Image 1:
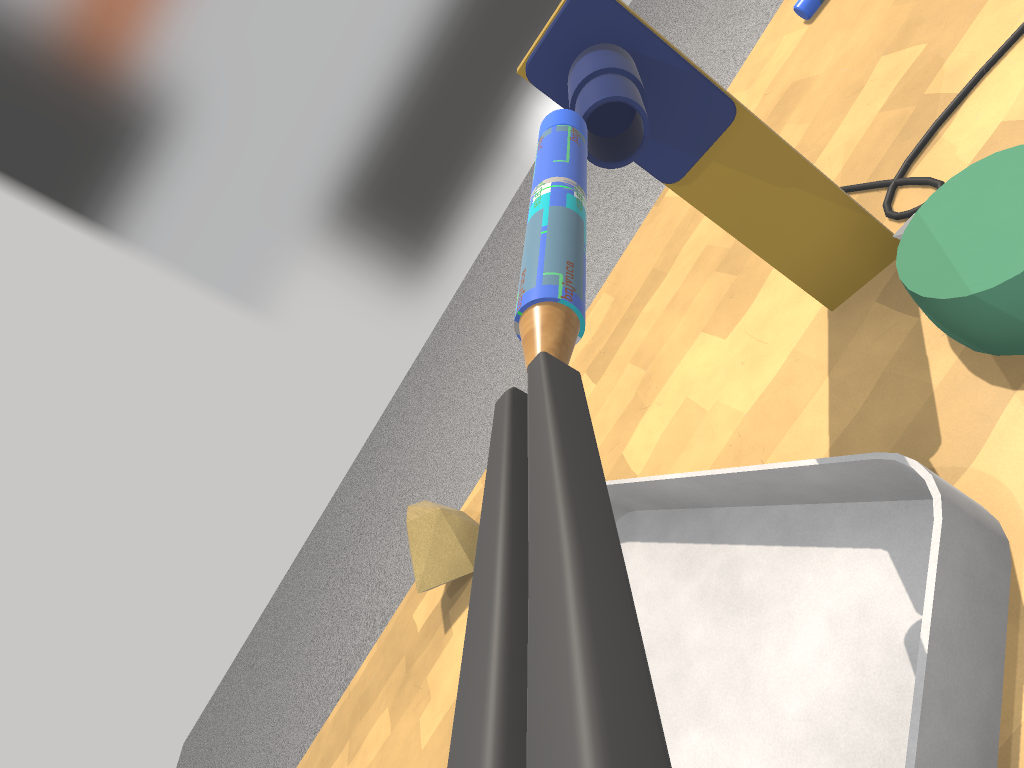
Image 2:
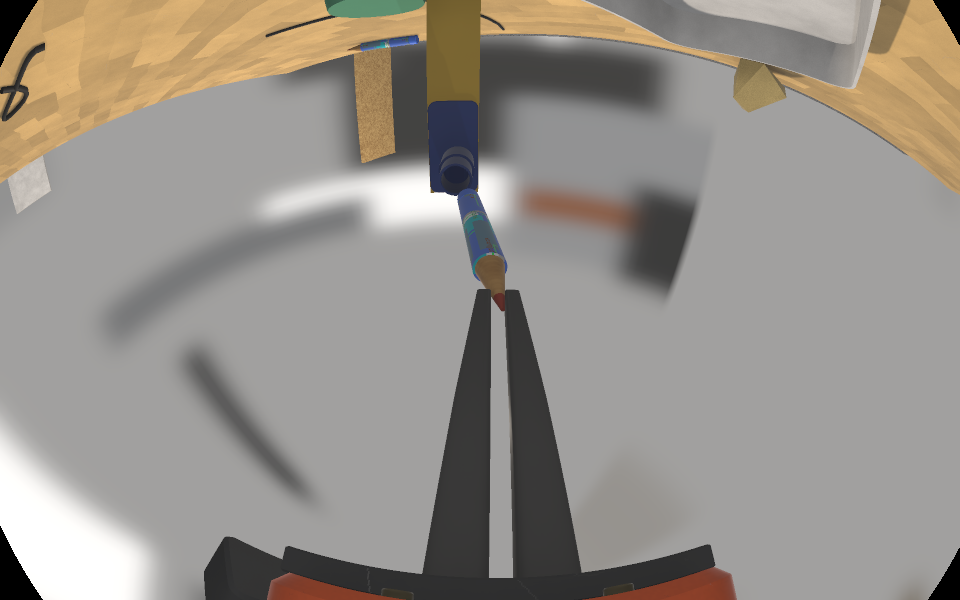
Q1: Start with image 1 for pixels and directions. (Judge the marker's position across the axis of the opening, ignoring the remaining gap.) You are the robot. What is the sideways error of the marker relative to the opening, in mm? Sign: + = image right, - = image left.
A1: -16.3 mm
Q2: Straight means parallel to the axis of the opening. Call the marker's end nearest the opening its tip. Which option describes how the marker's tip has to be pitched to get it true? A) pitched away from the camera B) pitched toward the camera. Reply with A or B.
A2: A
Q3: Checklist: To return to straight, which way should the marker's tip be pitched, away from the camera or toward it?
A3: The tip should be pitched 4° away from the camera.
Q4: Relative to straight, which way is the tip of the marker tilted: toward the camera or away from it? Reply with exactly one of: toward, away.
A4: toward
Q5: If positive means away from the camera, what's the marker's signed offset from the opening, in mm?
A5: -4.0 mm
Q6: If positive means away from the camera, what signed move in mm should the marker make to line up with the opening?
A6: +4.0 mm
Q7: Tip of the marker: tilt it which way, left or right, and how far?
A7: 3° to the left
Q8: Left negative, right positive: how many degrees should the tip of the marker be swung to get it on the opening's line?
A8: -3°
